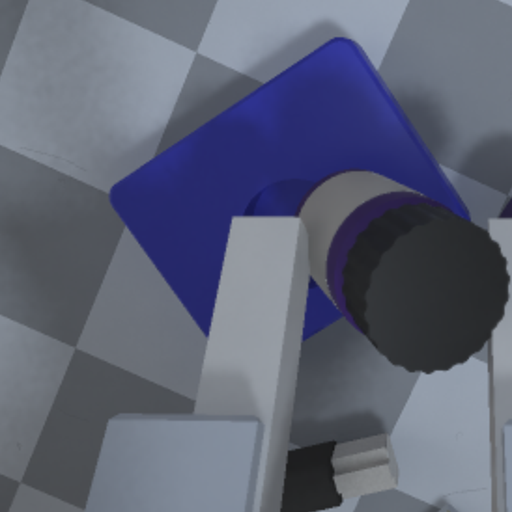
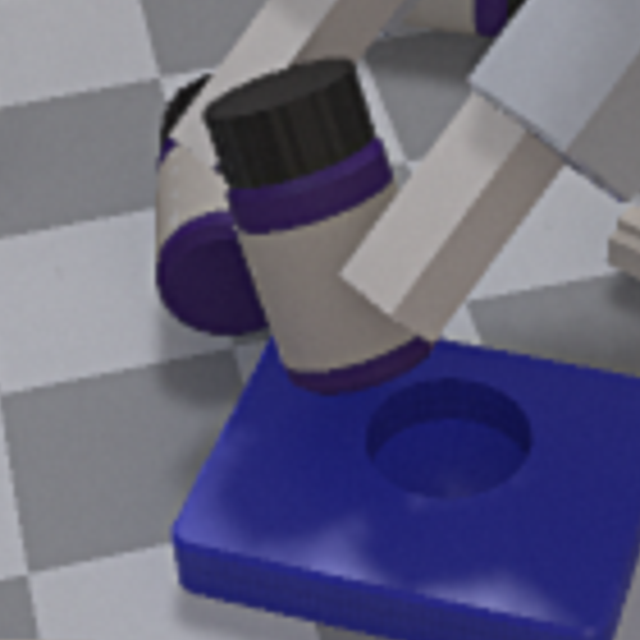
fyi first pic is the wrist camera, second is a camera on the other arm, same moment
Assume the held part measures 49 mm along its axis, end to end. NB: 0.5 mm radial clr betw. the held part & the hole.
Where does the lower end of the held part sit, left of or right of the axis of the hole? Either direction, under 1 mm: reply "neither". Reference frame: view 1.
right
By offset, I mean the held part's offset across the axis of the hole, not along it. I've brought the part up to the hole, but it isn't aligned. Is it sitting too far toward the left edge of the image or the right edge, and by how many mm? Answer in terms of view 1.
The right edge, 14.5 mm
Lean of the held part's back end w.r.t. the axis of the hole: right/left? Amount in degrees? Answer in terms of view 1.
right, 26°
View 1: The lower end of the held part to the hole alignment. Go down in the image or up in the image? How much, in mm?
down, 4.9 mm
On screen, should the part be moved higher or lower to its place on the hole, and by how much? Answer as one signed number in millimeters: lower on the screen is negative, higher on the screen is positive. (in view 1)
-4.9 mm
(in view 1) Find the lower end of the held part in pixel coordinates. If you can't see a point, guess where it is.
[349, 225]
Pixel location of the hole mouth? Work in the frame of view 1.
[296, 234]
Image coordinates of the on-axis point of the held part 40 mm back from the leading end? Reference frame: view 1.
[418, 279]
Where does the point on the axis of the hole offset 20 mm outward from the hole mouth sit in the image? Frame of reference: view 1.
[274, 259]
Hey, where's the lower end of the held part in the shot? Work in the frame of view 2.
[369, 362]
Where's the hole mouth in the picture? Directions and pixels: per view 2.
[448, 436]
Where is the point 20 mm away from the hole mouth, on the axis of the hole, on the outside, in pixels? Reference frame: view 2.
[446, 348]
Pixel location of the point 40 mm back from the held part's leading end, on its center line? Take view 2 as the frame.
[294, 139]
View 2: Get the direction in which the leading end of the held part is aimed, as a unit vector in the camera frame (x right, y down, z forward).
[0.25, 0.87, 0.42]
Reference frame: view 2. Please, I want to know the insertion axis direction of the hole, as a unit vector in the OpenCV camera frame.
[-0.06, 0.71, 0.70]
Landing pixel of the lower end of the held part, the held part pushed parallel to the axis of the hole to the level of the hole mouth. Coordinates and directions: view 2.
[371, 404]
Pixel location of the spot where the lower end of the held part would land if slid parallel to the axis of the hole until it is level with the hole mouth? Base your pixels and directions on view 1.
[355, 215]
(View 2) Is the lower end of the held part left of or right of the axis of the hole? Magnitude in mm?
left, 12.8 mm
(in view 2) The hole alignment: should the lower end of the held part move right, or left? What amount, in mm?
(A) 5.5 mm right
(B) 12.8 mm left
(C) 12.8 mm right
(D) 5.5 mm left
C
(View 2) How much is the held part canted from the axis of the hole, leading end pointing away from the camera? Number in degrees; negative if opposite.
-22
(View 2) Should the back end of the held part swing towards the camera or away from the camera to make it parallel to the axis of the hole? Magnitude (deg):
towards, 22°
